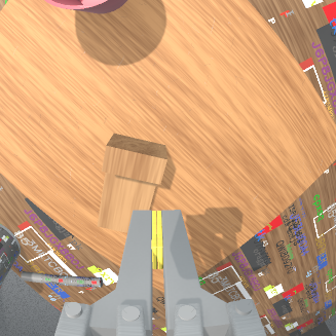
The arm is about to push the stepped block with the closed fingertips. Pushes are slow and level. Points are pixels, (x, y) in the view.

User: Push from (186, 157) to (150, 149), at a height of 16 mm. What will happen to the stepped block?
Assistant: It slides, and turns counterclockwise by about 20° (seen from above).
